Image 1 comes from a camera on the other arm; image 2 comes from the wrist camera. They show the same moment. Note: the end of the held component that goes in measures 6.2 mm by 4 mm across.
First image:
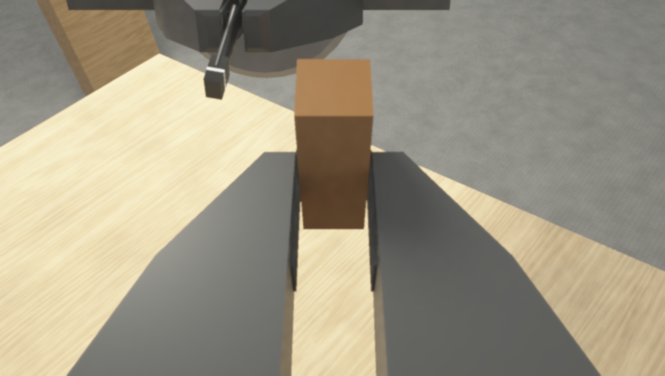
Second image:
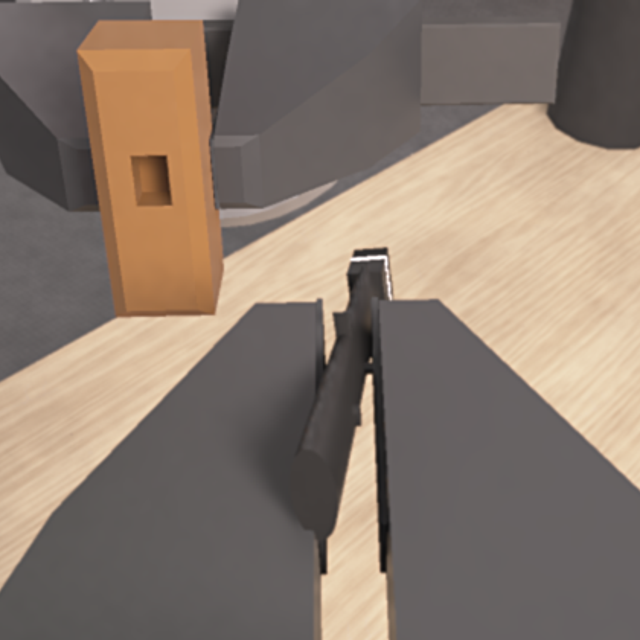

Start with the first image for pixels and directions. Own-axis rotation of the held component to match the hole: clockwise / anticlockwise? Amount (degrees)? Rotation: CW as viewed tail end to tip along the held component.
6 deg clockwise
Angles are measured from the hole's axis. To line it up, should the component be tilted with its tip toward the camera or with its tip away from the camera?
Tilt it 5° with its tip toward the camera.
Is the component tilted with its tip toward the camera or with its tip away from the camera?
It's tilted 5° with its tip away from the camera.
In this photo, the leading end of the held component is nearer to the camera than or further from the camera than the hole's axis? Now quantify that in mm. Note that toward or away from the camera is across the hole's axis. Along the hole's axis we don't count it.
10.8 mm further
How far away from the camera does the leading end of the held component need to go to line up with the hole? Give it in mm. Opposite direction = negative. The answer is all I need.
-10.8
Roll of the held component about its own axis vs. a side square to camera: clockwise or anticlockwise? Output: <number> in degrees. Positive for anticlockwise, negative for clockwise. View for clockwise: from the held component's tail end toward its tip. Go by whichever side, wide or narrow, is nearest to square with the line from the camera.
-16
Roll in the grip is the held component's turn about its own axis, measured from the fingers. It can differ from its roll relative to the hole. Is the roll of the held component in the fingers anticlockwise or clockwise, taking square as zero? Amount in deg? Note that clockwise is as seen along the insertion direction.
6 deg anticlockwise
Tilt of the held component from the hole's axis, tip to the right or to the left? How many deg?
7 deg left
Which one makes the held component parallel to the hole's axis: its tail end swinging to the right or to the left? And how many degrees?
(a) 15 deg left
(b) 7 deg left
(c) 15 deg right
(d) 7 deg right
b
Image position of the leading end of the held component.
[212, 90]
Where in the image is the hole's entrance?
[330, 111]
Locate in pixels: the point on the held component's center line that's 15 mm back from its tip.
[227, 43]
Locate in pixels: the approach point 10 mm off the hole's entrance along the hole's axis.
[331, 78]
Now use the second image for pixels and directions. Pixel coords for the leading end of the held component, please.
[374, 272]
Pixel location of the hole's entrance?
[151, 181]
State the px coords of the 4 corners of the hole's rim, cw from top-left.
[130, 156], [166, 155], [171, 206], [136, 207]
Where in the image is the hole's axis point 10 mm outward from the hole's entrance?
[138, 214]
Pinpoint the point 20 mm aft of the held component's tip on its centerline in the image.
[354, 345]
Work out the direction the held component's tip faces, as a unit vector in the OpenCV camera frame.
[0.09, -0.44, 0.89]
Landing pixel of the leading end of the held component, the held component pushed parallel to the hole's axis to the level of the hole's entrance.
[371, 226]
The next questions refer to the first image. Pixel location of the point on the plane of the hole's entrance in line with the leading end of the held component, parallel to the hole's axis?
[204, 133]
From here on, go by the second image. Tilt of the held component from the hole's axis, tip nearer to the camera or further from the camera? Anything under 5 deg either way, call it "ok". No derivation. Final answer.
ok
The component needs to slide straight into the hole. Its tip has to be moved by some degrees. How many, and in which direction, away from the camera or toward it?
3 degrees, toward the camera.
